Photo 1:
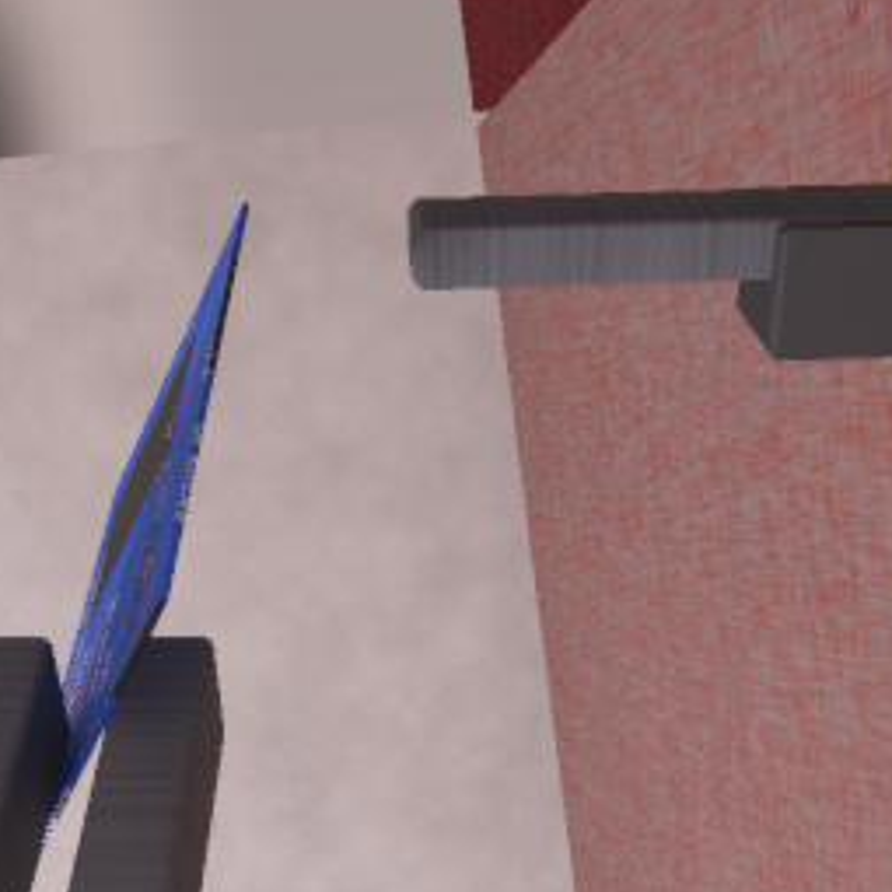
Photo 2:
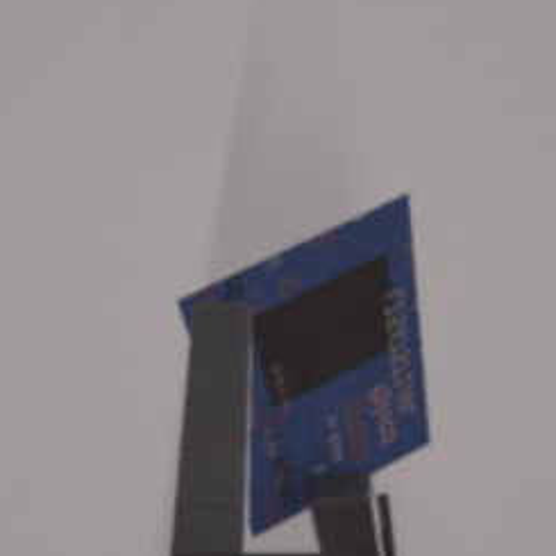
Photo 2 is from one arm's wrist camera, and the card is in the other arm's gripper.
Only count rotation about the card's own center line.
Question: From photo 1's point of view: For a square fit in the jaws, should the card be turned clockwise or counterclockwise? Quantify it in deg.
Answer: 26 degrees counterclockwise
